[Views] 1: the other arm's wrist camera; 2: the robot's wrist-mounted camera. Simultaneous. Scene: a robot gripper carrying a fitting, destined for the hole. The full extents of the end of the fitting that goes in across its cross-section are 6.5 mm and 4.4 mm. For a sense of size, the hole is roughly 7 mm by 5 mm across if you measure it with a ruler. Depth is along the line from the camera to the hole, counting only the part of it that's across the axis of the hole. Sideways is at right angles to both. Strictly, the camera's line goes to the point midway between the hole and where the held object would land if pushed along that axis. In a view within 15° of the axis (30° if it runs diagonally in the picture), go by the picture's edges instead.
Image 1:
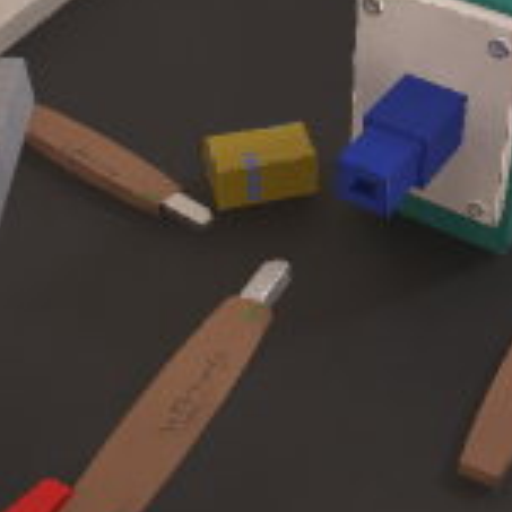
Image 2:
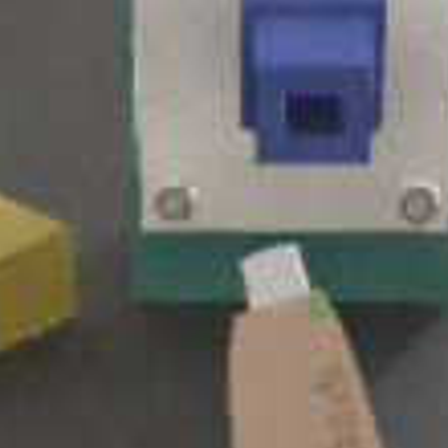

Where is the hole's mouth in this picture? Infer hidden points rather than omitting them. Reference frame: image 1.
(361, 188)
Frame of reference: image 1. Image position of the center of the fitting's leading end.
(282, 264)
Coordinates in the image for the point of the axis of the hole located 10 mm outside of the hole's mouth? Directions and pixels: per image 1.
(341, 210)
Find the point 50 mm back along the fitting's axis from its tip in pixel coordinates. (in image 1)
(169, 415)
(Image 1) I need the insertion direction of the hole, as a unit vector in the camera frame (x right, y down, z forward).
[0.51, -0.53, 0.68]
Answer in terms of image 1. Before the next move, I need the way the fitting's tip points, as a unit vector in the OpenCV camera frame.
[0.42, -0.55, 0.73]
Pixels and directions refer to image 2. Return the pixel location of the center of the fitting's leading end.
(271, 259)
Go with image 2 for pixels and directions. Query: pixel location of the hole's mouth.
(313, 117)
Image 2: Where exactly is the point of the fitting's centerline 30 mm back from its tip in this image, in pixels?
(297, 388)
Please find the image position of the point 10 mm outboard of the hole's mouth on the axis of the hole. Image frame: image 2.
(313, 149)
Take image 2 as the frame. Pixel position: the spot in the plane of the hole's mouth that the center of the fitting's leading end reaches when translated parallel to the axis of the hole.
(274, 156)
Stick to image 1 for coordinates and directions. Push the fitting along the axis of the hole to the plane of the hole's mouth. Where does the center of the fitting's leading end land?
(344, 196)
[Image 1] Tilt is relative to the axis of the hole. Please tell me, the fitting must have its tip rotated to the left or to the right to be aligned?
To the right.
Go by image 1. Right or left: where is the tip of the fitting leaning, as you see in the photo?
left
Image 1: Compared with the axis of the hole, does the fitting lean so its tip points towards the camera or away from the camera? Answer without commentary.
away
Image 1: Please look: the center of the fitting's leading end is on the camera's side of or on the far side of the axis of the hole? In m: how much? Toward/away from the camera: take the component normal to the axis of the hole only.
far side, 0.007 m
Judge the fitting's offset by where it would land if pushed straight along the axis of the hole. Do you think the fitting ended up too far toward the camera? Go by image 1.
No
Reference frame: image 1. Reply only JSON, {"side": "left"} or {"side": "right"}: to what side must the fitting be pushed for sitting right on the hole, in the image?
{"side": "right"}
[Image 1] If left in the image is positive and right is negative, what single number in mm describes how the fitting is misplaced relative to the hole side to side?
+2 mm
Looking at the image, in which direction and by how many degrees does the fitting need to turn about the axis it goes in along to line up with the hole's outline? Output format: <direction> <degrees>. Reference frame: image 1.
clockwise 17
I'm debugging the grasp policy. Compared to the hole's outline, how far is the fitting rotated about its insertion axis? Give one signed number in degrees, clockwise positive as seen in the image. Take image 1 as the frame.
-17°
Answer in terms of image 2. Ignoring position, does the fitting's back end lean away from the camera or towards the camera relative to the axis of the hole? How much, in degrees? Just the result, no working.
towards, 1 degree
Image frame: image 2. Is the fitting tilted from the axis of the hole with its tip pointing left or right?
left
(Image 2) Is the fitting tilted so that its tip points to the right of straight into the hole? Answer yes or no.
no
